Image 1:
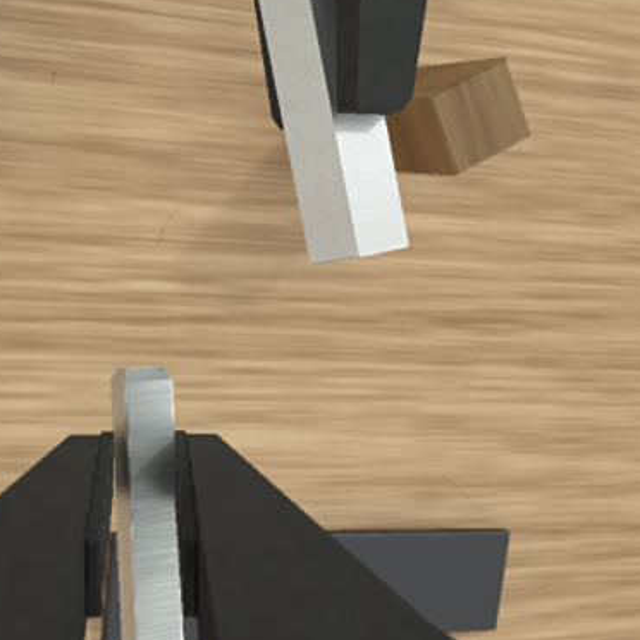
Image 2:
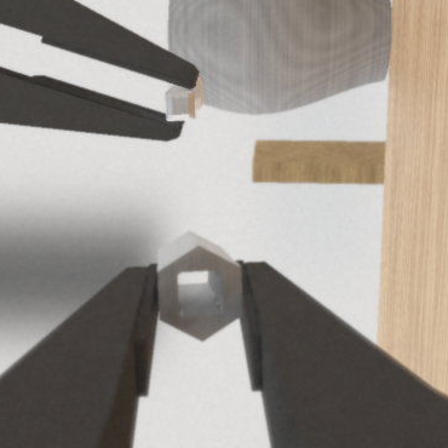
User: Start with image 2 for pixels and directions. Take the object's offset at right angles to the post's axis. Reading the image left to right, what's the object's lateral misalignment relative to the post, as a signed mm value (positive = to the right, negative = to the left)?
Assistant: +2 mm

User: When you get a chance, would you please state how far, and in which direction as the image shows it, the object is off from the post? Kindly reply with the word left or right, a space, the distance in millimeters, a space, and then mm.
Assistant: right 2 mm

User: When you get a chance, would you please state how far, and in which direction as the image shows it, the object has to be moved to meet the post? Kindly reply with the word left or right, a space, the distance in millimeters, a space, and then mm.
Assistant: left 2 mm

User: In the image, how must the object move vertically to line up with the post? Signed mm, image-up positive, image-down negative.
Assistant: +32 mm

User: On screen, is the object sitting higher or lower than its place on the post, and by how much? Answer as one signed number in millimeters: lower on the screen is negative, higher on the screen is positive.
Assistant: -32 mm

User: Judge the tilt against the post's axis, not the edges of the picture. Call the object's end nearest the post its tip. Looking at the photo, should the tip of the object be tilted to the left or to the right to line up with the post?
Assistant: To the right.

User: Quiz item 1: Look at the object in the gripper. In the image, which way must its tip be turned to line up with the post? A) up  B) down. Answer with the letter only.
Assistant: A

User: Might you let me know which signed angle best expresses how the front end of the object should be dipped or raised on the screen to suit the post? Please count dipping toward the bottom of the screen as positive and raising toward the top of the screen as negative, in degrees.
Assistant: -9°
